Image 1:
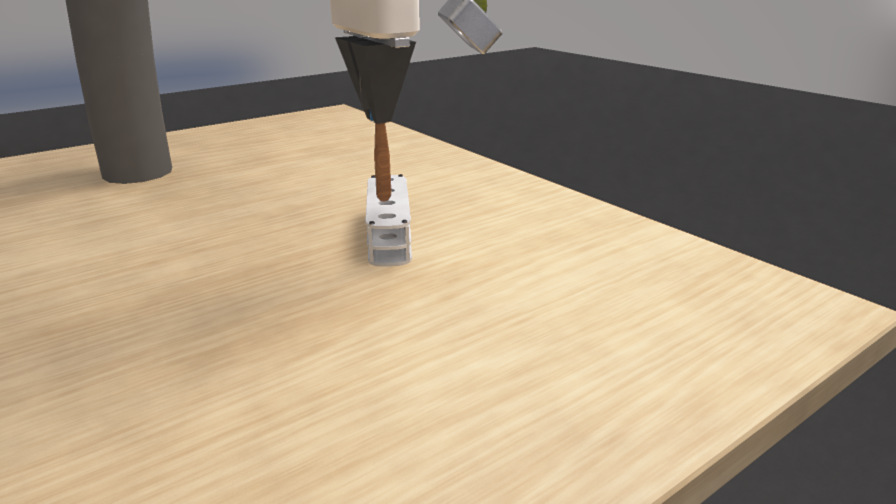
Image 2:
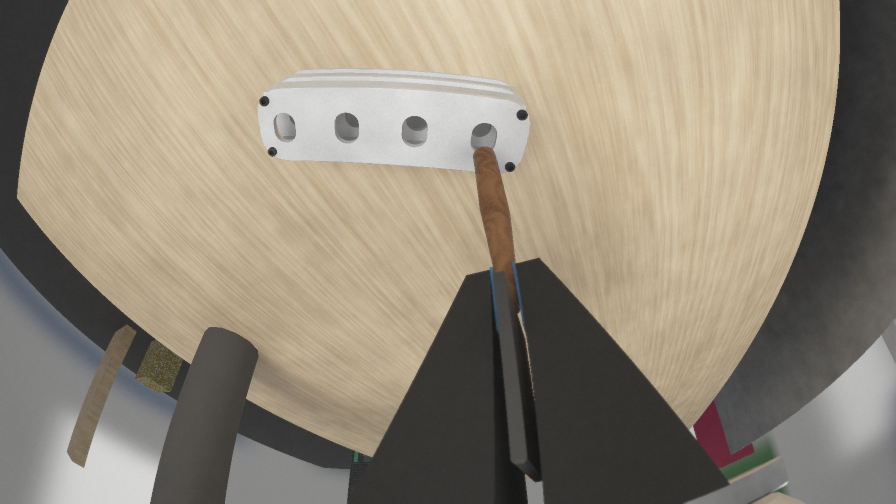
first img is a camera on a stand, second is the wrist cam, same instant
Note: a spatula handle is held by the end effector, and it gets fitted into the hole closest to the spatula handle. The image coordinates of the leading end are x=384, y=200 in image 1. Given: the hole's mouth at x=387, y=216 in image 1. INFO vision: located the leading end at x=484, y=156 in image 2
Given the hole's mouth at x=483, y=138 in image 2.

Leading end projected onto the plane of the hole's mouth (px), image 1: x=385, y=215
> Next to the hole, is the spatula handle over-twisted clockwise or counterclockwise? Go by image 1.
counterclockwise
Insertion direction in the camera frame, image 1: [0.01, 0.90, 0.44]
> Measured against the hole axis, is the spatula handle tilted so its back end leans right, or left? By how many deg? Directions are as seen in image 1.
0 degrees
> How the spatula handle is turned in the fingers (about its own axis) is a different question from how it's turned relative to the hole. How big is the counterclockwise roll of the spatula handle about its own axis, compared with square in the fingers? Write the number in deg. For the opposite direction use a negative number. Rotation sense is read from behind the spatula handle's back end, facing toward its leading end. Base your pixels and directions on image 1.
0
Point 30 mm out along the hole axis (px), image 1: x=385, y=183
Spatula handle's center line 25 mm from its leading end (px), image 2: x=490, y=187
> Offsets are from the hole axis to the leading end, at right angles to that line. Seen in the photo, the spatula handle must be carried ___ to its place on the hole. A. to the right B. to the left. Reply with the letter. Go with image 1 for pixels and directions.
A
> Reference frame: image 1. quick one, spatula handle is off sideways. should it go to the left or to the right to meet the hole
to the right
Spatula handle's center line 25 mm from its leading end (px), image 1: x=382, y=172
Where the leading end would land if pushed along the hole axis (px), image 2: x=481, y=141
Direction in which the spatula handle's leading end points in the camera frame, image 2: [0.00, -0.69, 0.72]
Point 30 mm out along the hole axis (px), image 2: x=490, y=171
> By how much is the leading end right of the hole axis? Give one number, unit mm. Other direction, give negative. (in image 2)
-1.1
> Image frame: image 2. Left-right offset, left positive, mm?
1.1 mm
